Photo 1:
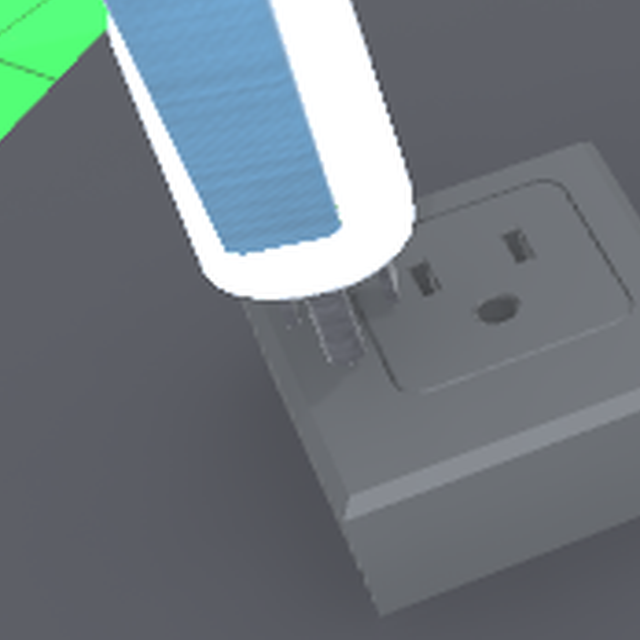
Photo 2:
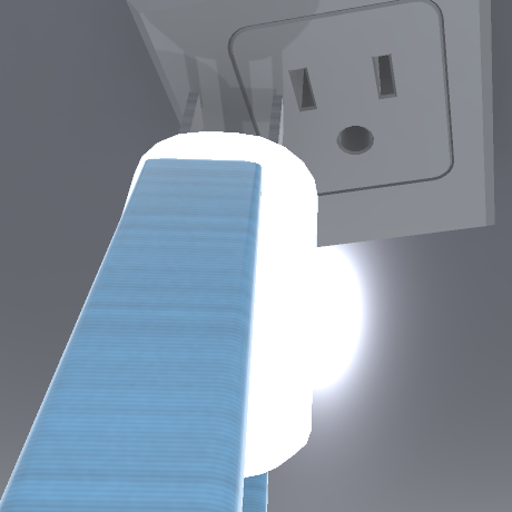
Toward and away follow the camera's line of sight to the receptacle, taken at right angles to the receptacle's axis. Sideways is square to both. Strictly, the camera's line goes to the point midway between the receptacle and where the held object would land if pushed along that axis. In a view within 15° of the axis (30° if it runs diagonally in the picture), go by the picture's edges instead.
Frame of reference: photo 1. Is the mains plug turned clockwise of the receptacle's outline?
Yes.
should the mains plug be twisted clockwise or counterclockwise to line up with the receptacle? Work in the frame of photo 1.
counterclockwise
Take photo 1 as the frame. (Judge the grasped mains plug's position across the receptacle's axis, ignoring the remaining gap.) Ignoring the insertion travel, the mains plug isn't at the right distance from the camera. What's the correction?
Move it farther from the camera.
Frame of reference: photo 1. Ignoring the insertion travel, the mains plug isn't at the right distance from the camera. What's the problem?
It's too close to the camera.
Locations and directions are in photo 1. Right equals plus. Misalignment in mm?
-17.9 mm
